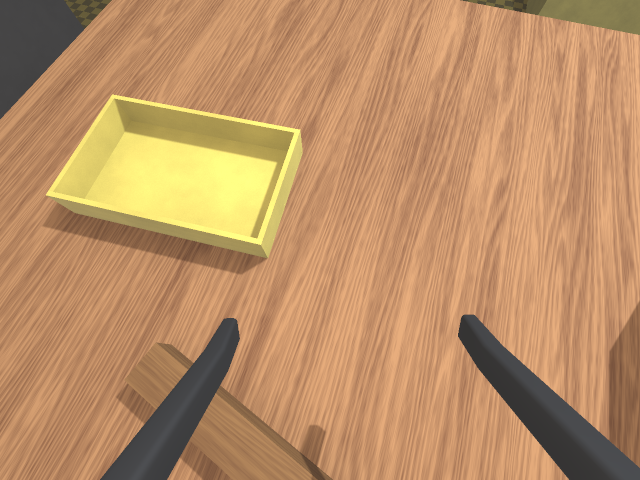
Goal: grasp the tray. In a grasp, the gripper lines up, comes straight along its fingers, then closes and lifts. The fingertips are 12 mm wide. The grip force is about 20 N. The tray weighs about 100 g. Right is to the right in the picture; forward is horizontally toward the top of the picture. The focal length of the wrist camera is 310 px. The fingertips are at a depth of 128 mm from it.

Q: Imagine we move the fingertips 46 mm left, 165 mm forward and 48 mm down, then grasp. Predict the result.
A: The fingers miss it, and close on air.

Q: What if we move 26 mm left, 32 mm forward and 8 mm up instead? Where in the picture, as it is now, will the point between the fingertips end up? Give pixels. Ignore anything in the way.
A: (287, 248)

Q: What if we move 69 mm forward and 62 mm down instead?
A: (338, 234)

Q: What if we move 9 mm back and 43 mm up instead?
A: (361, 346)

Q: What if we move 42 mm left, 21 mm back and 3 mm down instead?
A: (243, 382)

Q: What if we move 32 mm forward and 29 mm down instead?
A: (342, 271)

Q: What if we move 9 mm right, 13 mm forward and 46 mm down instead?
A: (357, 312)

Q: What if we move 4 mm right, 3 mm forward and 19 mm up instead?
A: (364, 312)
